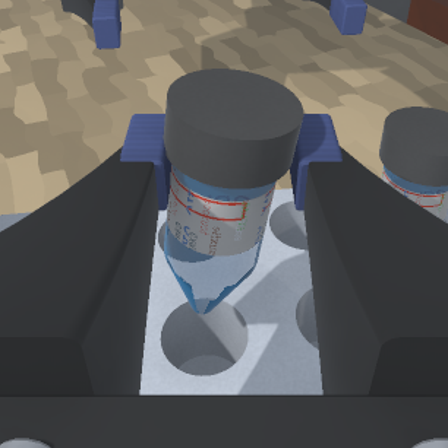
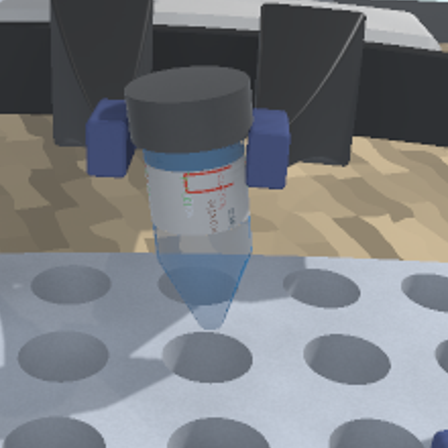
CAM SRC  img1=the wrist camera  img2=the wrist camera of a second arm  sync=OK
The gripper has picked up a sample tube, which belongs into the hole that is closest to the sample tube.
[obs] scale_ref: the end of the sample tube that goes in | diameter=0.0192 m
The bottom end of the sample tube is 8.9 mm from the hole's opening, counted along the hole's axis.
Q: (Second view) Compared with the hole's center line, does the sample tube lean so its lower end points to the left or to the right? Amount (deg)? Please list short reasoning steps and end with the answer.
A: Lower end at (211, 324)
50 mm back along its center line: (188, 95)
If it were straight, that would be at (225, 94)
The difference has a component of 37.4 px to the left
At about 5.49 px/mm, that's 37.4 / 5.49 = 6.8 mm
Its back end leans asin(6.8 / 50) = 8° that way, so its lower end points to the right
Answer: right, 8°
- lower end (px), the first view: (202, 304)
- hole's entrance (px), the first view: (204, 334)
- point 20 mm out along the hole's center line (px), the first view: (202, 274)
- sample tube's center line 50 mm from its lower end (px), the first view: (233, 112)
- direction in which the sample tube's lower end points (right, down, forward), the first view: [-0.14, 0.84, 0.52]
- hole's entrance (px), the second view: (207, 356)
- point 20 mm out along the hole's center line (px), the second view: (213, 275)
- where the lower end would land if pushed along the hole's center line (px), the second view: (208, 359)
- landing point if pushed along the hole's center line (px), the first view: (203, 330)
